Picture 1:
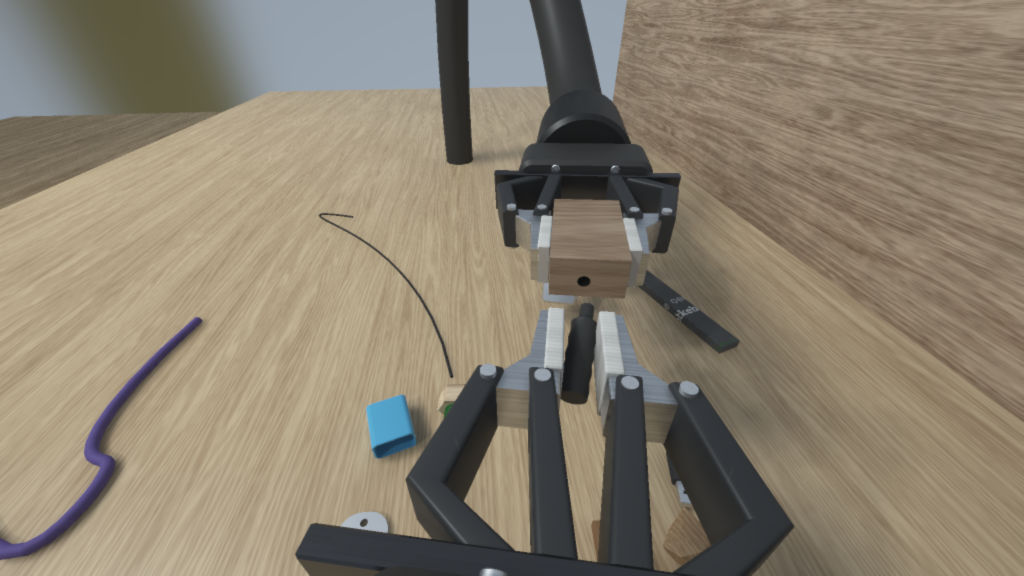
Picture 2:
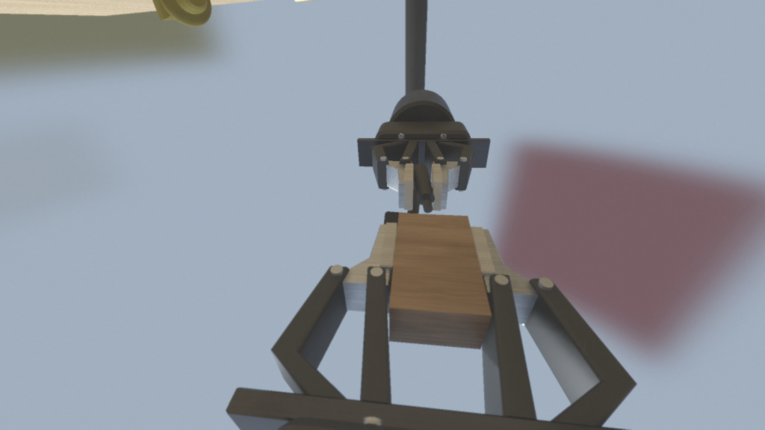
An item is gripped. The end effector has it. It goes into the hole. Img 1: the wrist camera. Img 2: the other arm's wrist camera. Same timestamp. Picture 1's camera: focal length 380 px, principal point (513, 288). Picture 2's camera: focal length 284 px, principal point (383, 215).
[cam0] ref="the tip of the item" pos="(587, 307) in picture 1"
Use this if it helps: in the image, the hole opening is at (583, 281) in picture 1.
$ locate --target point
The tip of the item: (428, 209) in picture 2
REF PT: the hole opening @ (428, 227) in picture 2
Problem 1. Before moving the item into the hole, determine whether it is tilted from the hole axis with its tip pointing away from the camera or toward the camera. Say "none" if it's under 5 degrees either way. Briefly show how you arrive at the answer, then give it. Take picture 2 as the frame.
Tip at (428, 209)
30 mm back along its center line: (421, 175)
If it were straight, that would be at (427, 184)
The difference has a component of 9.3 px toward the camera
At about 1.39 px/mm, that's 9.3 / 1.39 = 6.7 mm
Its back end leans asin(6.7 / 30) = 13° that way, so its tip points away from the camera
Answer: away
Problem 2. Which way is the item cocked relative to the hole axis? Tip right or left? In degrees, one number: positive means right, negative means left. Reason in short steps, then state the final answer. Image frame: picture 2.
Tip at (428, 209)
30 mm back along its center line: (421, 175)
If it were straight, that would be at (427, 184)
The difference has a component of 5.4 px left
At about 1.58 px/mm, that's 5.4 / 1.58 = 3.4 mm
Its back end leans asin(3.4 / 30) = 7° that way, so its tip points right
Answer: +7
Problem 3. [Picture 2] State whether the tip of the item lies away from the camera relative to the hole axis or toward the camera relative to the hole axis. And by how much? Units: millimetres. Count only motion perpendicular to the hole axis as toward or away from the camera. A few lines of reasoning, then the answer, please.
Tip at (428, 209), hole at (428, 227)
Gap along the axis ≈ 19.4 mm
Pushed straight in, it lands at (429, 231)
Its miss has a component of 4.0 px away from the camera
Scale that way ≈ 1.58 px/mm
Offset = 4.0 / 1.58 = 2.5 mm
Answer: 2.5 mm away
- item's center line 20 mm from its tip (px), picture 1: (580, 352)
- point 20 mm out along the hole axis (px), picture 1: (585, 313)
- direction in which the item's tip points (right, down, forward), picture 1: [0.25, -0.75, 0.61]
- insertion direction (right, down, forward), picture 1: [0.12, -0.61, 0.78]
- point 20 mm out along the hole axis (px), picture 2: (427, 205)
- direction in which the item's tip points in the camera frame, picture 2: [0.04, 0.73, -0.68]
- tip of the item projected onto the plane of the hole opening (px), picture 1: (585, 276)
